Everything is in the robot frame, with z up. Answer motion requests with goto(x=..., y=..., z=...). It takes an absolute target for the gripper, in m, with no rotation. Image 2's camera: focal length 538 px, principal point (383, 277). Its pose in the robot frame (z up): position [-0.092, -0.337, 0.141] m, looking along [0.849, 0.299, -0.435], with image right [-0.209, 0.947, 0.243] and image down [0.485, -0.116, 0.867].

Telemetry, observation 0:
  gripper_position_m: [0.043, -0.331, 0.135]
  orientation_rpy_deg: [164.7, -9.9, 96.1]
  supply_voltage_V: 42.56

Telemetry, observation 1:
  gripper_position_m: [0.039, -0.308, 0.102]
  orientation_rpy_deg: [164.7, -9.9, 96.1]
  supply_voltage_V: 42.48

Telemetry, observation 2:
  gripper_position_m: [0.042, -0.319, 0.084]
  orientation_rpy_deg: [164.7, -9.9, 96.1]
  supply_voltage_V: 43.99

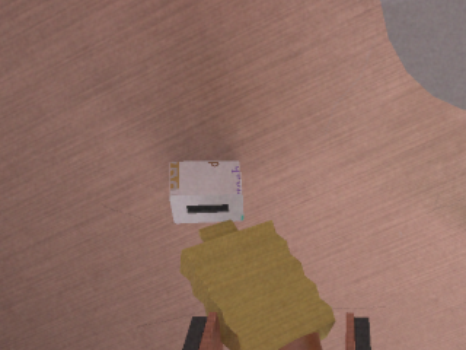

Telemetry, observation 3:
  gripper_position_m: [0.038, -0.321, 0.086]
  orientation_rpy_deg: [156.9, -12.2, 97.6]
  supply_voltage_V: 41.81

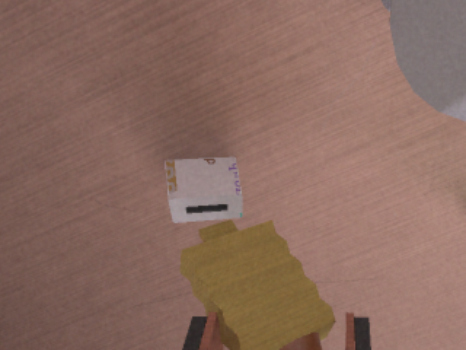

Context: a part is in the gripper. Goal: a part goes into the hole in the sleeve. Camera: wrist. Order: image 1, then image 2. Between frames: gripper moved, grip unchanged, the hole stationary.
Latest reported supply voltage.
41.81 V
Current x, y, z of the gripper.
[0.038, -0.321, 0.086]
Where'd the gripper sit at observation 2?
[0.042, -0.319, 0.084]
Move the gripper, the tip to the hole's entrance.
goto(x=0.036, y=-0.322, z=0.082)
